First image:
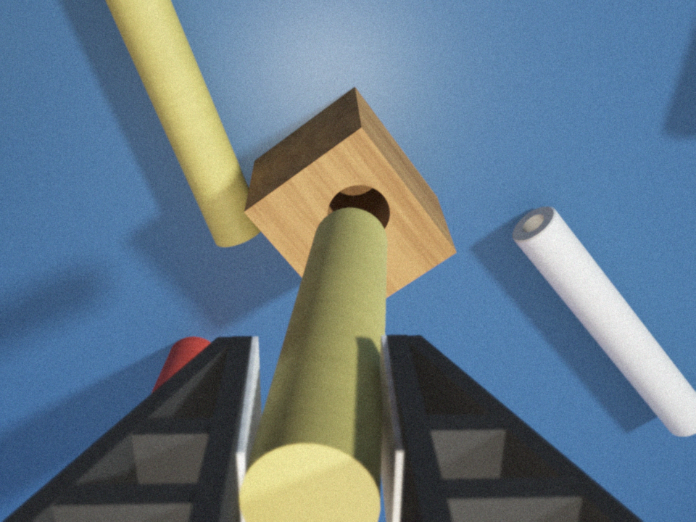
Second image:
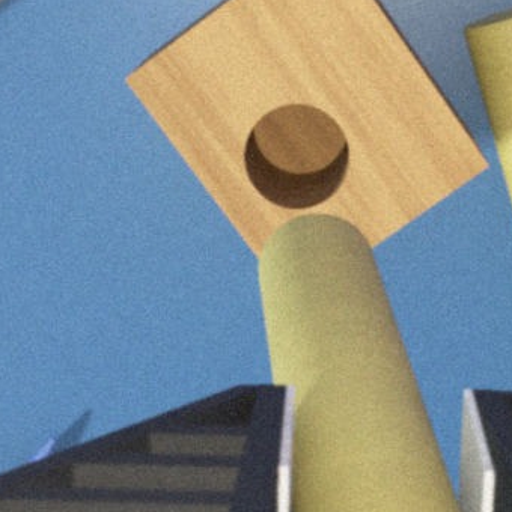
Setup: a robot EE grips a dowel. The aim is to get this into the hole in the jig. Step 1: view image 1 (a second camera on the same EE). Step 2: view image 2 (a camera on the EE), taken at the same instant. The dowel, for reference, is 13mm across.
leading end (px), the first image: (350, 243)
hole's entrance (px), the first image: (358, 214)
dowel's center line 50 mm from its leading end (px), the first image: (328, 386)
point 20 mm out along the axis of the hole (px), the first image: (363, 256)
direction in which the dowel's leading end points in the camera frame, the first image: [0.06, -0.36, 0.93]
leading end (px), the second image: (316, 269)
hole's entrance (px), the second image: (296, 157)
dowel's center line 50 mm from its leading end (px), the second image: (364, 469)
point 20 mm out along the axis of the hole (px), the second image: (293, 185)
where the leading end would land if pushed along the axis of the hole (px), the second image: (318, 216)
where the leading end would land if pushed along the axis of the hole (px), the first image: (345, 181)
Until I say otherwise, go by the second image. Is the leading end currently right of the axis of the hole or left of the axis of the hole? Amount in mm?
right, 2.8 mm
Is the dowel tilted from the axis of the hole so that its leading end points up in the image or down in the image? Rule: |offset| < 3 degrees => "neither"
up
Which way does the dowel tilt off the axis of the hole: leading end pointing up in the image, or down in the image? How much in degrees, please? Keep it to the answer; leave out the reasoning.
up, 6.4 degrees
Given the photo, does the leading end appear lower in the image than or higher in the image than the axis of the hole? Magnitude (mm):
lower, 7.7 mm
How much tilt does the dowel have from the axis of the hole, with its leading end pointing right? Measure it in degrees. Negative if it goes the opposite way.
-5.1
